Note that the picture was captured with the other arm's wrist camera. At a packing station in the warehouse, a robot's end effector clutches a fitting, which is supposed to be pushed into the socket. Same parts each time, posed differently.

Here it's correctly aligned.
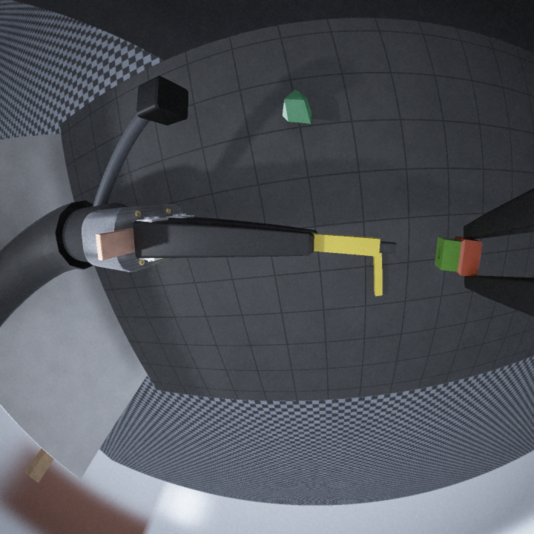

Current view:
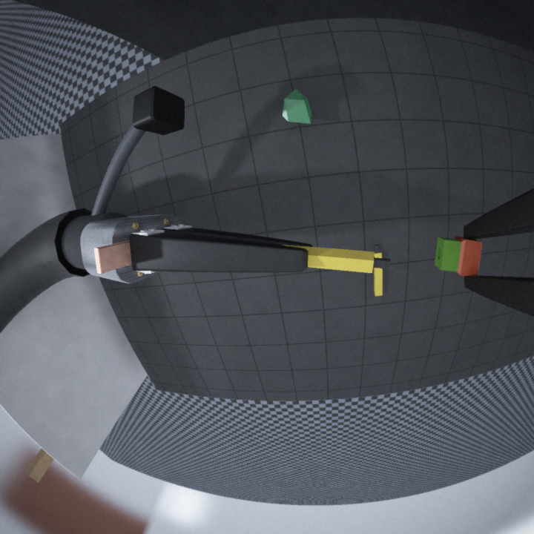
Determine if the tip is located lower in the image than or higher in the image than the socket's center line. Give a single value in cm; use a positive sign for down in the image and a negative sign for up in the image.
0.88
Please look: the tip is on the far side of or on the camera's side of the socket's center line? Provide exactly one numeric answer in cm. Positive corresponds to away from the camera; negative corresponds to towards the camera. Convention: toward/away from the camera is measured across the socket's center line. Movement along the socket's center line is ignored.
0.08
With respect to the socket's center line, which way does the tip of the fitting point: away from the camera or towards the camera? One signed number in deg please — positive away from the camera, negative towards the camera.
0
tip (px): x=389, y=264

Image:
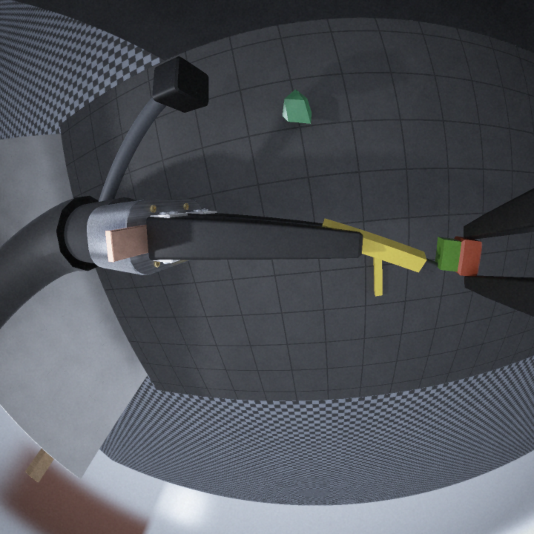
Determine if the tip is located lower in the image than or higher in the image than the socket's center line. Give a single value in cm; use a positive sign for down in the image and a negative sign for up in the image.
0.81
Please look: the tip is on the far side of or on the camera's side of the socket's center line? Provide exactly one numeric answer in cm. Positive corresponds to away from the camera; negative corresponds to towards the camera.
0.20
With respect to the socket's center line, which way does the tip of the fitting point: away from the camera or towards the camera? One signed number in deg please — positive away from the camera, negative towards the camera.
12
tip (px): x=435, y=267

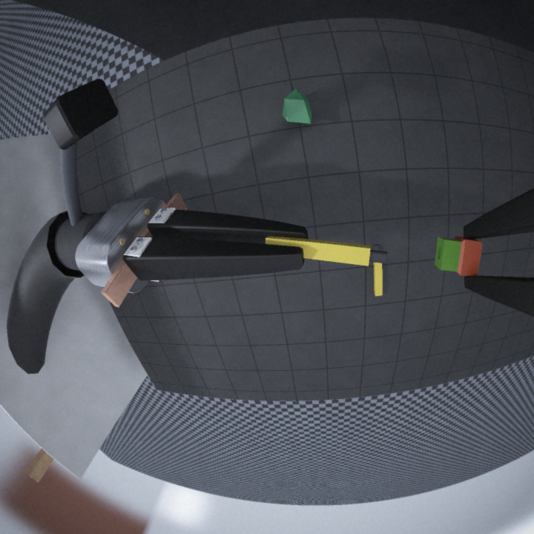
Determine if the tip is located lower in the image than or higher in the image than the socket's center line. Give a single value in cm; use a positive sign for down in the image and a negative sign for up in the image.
0.55
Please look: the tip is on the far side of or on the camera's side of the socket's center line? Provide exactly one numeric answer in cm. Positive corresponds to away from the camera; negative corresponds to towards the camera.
-0.42
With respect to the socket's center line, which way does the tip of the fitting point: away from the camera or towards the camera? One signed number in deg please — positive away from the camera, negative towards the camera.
-2
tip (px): x=386, y=257

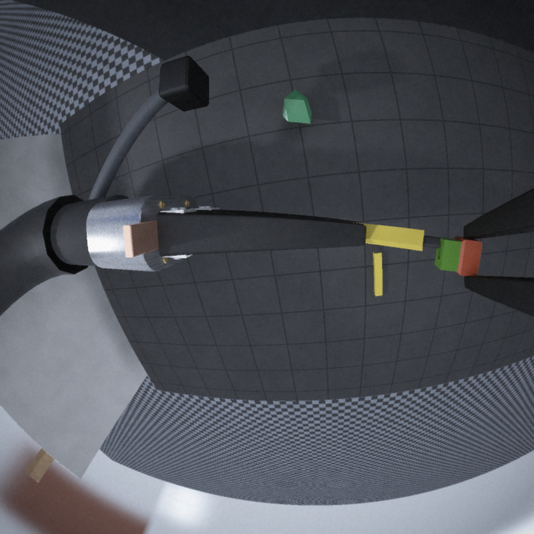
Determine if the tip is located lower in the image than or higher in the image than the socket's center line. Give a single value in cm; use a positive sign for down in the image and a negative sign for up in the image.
-0.52
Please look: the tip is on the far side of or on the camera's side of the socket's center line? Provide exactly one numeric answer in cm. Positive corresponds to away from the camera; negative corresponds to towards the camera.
-0.10
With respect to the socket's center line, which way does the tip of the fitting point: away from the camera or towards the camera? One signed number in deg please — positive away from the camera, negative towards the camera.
-17
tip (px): x=439, y=243

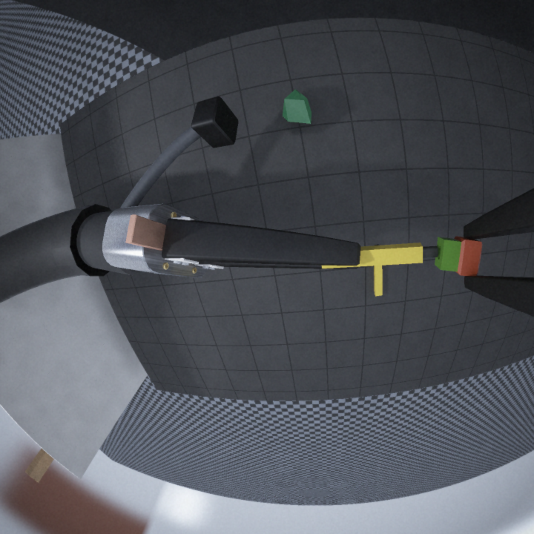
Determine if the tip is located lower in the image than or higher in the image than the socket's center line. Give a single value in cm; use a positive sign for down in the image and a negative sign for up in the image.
-0.05
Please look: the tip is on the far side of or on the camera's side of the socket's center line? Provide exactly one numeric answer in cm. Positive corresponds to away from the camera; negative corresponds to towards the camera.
0.24
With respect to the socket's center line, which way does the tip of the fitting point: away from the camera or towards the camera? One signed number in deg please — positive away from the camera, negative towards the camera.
-4
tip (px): x=437, y=251

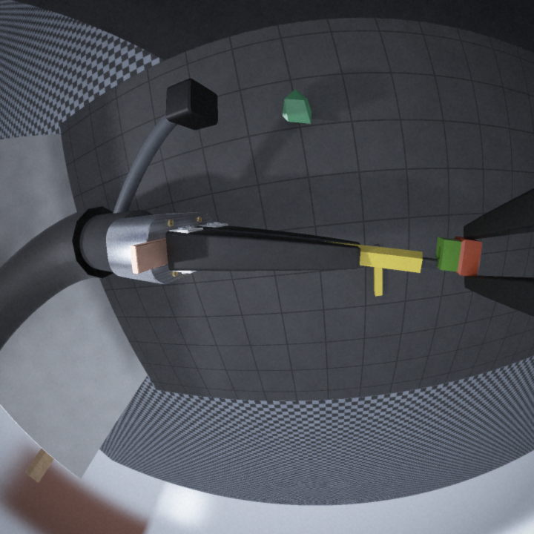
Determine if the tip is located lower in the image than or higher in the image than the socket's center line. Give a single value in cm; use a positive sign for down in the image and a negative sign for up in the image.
0.64
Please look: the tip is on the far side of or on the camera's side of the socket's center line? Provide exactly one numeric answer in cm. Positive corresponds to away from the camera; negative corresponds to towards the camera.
0.16
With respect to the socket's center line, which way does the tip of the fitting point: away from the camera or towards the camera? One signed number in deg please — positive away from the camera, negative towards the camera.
-8
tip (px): x=436, y=264

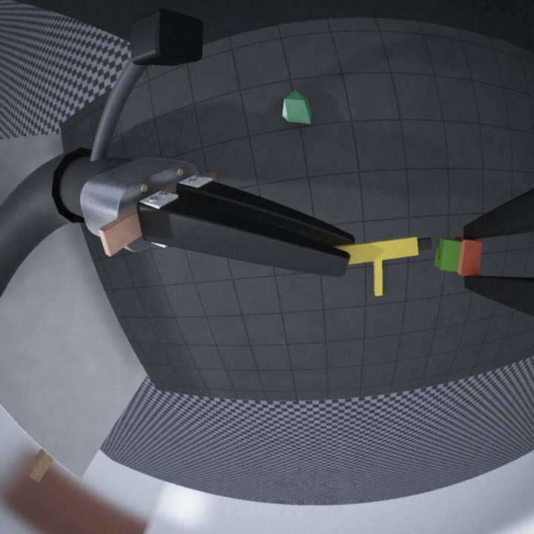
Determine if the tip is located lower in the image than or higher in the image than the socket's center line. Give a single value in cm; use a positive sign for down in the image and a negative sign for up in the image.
-0.47
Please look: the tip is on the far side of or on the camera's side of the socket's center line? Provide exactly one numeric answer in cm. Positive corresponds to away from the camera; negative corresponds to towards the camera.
-0.21
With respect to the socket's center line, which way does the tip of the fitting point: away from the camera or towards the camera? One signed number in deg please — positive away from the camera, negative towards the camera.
8
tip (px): x=430, y=243
